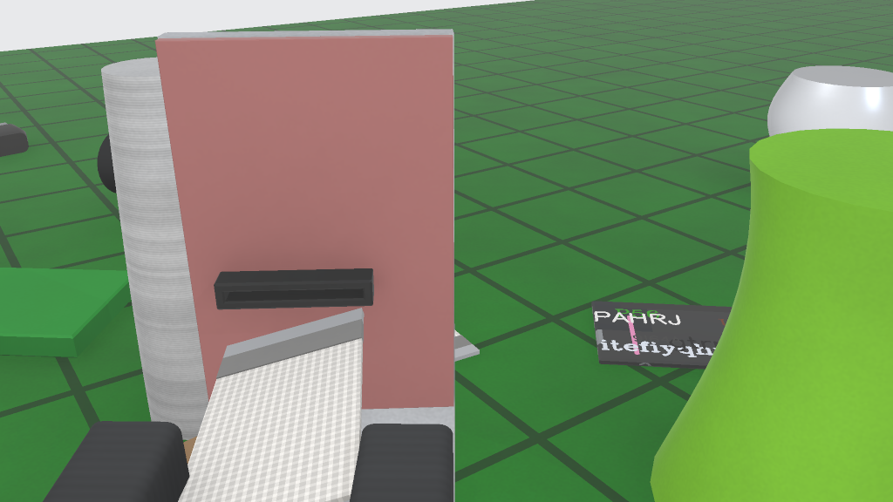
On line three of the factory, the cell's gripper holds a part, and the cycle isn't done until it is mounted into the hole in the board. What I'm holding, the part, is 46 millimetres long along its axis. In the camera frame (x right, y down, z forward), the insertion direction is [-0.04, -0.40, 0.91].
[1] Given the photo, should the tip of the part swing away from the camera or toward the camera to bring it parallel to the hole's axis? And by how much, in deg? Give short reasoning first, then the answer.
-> Tip at (295, 329)
30 mm back along its center line: (275, 438)
If it were straight, that would be at (265, 444)
The difference has a component of 8.0 px toward the camera
At about 6.39 px/mm, that's 8.0 / 6.39 = 1.3 mm
Its back end leans asin(1.3 / 30) = 2° that way, so its tip points away from the camera
Final answer: 2° toward
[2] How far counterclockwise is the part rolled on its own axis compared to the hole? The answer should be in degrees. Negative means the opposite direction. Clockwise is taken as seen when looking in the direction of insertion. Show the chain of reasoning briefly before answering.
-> Across its tip, its midline runs from (228, 348) to (362, 310)
Matched to the hole, that would run from (224, 333) to (366, 326)
So it's rolled about 15° counterclockwise
Final answer: 15
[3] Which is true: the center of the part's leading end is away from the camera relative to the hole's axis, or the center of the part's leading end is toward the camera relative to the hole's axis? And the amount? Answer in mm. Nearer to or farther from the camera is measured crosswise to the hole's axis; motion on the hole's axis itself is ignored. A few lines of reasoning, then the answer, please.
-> Tip at (295, 329), hole at (293, 295)
Gap along the axis ≈ 8.1 mm
Pushed straight in, it lands at (301, 306)
Its miss has a component of 8.4 px away from the camera
Scale that way ≈ 5.18 px/mm
Offset = 8.4 / 5.18 = 1.6 mm
Final answer: 1.6 mm away
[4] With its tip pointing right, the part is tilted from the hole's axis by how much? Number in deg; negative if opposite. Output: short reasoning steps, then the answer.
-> Tip at (295, 329)
30 mm back along its center line: (275, 438)
If it were straight, that would be at (265, 444)
The difference has a component of 8.0 px right
At about 7.9 px/mm, that's 8.0 / 7.9 = 1.0 mm
Its back end leans asin(1.0 / 30) = 2° that way, so its tip points left
Final answer: -2
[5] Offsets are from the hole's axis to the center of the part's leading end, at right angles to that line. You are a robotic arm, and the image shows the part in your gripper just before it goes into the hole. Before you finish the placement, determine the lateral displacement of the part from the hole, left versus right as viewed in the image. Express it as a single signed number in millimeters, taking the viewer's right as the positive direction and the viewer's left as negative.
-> +1.7 mm
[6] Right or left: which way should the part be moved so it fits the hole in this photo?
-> left
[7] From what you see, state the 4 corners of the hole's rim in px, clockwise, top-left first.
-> (223, 292), (362, 289), (363, 298), (225, 302)
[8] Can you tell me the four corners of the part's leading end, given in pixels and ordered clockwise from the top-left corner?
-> (227, 345), (361, 307), (363, 313), (229, 351)
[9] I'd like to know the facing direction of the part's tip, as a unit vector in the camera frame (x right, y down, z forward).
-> [-0.09, -0.38, 0.92]
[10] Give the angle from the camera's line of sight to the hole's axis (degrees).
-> 28
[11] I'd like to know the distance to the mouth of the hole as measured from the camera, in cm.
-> 14.0 cm
